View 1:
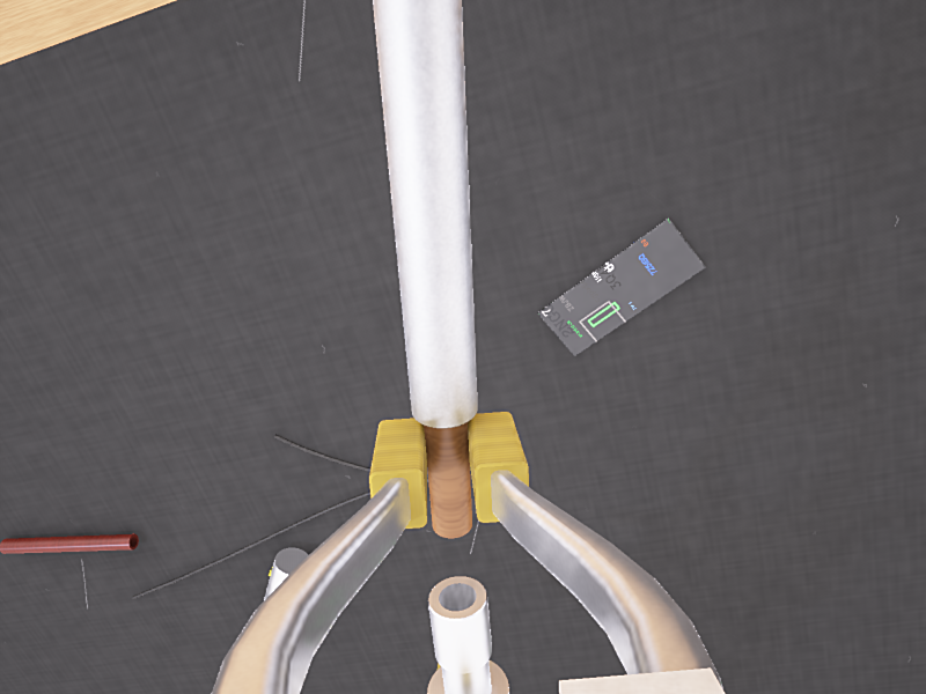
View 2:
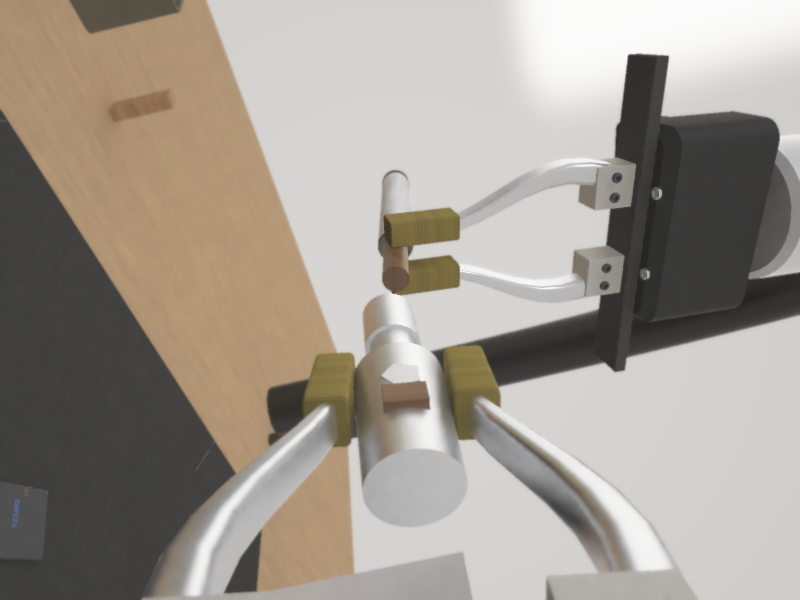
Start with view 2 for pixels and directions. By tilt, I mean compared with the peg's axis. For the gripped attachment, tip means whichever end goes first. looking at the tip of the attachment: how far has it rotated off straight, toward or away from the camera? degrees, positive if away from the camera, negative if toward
-2°

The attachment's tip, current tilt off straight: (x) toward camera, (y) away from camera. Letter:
x

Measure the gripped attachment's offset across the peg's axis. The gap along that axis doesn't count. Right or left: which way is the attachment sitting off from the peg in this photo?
left

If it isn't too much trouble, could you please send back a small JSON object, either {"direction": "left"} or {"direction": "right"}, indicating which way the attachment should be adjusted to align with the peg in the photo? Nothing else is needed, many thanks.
{"direction": "right"}

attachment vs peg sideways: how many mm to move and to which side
2.4 mm, right

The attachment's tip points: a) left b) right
a
